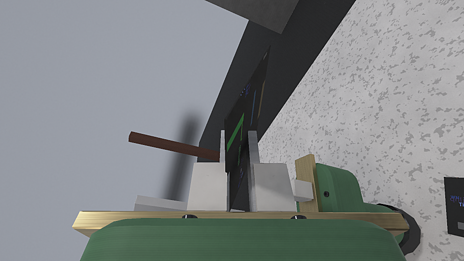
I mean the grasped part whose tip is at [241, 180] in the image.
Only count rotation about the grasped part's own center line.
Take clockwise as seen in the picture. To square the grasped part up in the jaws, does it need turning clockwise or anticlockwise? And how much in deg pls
22° anticlockwise

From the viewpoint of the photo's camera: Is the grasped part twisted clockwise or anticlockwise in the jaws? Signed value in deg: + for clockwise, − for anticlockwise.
22
